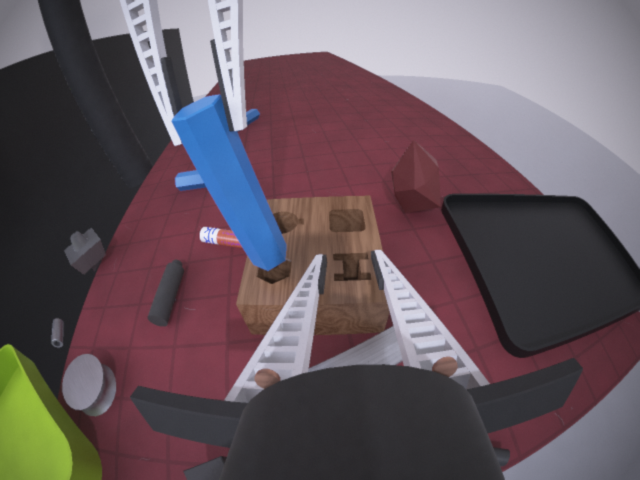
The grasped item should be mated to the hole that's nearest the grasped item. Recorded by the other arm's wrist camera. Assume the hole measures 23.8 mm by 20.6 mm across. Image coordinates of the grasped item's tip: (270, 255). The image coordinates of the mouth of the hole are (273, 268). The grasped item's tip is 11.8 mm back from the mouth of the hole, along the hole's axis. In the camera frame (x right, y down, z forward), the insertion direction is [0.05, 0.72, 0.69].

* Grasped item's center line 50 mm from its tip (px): (237, 192)
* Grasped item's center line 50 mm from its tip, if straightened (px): (254, 185)
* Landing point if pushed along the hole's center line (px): (273, 268)
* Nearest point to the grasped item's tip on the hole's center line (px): (270, 255)
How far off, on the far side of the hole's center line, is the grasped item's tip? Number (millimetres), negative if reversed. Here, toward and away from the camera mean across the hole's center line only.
0
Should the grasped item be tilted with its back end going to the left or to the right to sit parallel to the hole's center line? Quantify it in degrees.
Right, 10°
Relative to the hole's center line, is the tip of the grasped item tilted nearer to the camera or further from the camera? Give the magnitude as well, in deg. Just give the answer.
Further, 2°
